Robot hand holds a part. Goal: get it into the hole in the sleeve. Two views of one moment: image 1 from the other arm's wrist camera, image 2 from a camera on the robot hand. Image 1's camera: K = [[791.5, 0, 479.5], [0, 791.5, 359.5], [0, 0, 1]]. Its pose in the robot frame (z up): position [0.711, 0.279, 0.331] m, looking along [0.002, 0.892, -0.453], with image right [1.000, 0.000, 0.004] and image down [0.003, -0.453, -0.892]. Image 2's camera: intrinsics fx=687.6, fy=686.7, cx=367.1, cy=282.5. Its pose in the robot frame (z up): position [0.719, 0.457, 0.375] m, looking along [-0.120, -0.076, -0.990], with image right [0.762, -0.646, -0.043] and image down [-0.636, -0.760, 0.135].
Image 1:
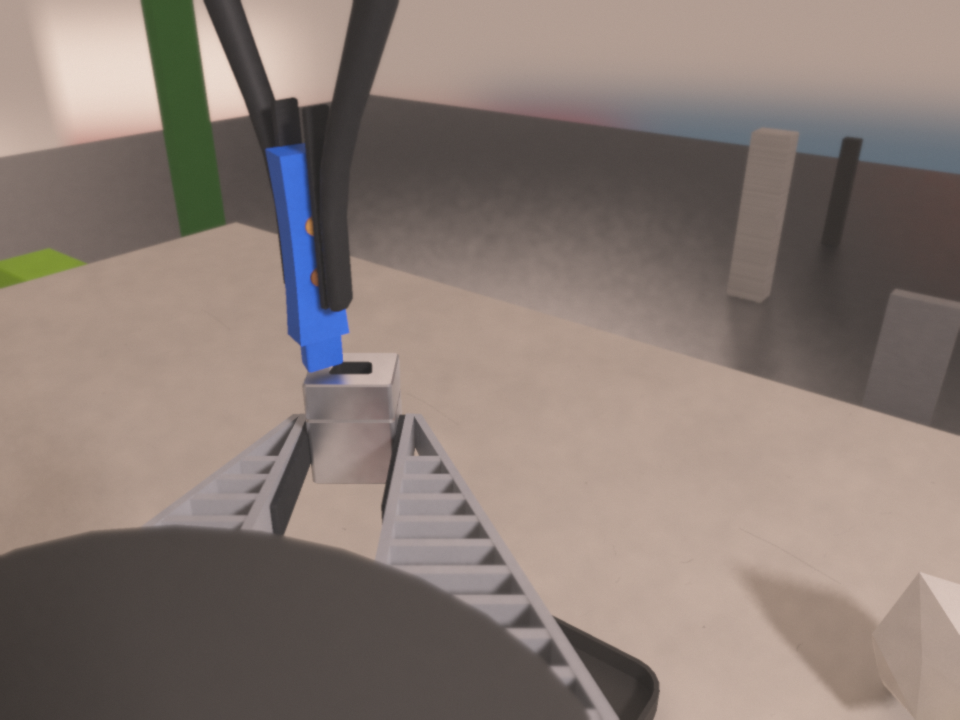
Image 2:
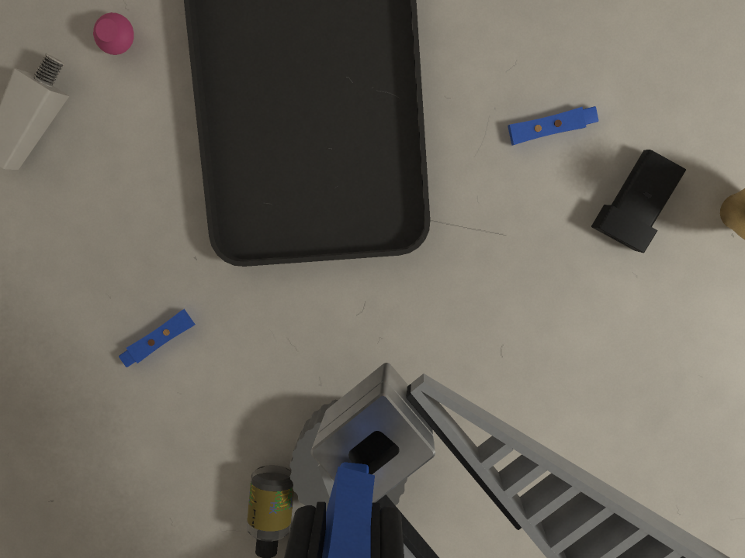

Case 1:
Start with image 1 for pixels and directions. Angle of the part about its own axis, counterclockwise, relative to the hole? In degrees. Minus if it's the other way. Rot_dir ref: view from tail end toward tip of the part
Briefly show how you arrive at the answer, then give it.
Across its tip, its midline runs from [303, 368] to [338, 358]
Matched to the hole, that would run from [302, 362] to [340, 363]
So it's rolled about 35° counterclockwise
Answer: +35
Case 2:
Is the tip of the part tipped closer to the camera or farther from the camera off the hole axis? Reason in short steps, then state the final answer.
Tip at [321, 363]
30 mm back along its center line: [307, 221]
If it were straight, that would be at [307, 218]
The difference has a component of 2.4 px closer to the camera
At about 1.48 px/mm, that's 2.4 / 1.48 = 1.6 mm
Its tail end leans asin(1.6 / 30) = 3° that way, so its tip points farther from the camera
Answer: farther
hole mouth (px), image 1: [352, 367]
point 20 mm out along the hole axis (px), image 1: [344, 275]
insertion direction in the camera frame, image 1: [0.00, 0.90, 0.44]
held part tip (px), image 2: [350, 481]
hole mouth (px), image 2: [372, 453]
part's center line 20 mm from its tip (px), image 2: [345, 539]
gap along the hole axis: 1.6 mm
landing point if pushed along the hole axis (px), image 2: [351, 477]
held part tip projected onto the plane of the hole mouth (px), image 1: [322, 370]
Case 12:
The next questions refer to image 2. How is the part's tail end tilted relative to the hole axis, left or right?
right
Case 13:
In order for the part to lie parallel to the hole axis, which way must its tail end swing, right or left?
left
